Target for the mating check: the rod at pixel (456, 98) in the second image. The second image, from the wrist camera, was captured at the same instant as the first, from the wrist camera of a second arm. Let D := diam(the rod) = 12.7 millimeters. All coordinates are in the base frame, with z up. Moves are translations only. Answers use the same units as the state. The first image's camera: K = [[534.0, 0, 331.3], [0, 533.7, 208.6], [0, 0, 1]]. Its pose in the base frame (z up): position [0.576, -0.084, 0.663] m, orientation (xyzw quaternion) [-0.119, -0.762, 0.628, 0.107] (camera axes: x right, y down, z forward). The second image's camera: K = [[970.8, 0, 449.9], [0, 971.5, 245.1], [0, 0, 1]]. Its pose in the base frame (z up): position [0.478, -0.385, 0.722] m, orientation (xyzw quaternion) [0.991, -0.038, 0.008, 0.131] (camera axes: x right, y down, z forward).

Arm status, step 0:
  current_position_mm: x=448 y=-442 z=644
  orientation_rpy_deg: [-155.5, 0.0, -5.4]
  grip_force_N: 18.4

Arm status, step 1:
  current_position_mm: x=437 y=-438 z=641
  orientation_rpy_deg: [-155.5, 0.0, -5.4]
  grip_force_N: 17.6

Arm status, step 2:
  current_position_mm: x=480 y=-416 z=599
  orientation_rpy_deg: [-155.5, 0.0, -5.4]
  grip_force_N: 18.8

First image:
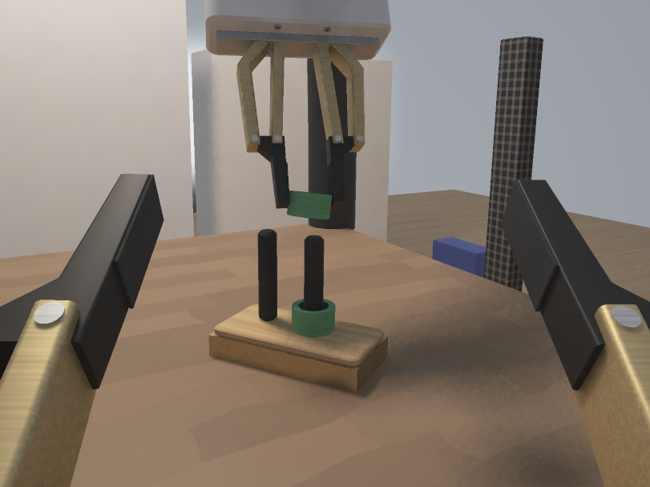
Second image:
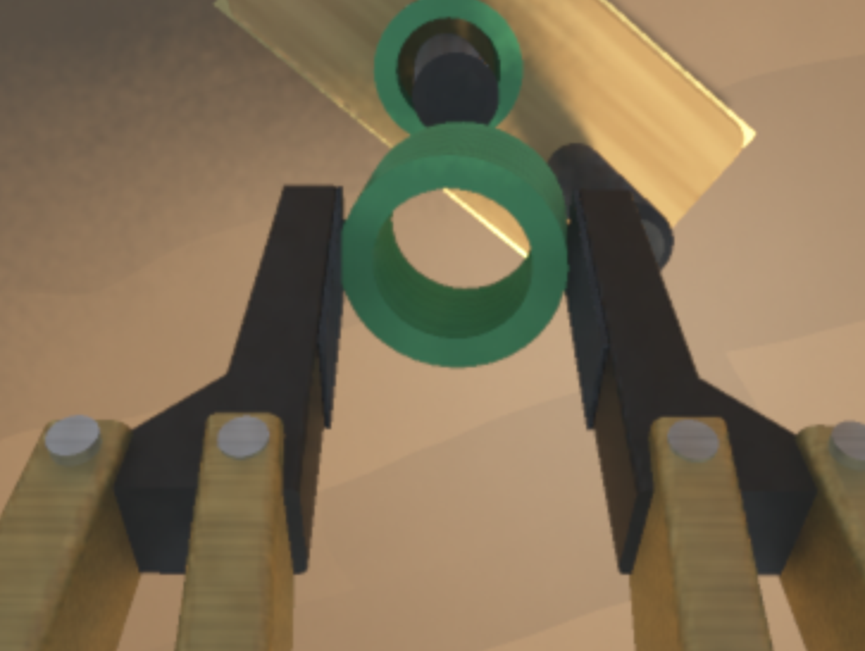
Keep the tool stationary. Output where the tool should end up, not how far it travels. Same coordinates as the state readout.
x=480 y=-416 z=599
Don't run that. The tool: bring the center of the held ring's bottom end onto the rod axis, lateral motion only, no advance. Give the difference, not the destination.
x=0 y=16 z=0
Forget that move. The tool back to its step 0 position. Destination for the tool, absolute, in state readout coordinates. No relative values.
x=448 y=-442 z=644
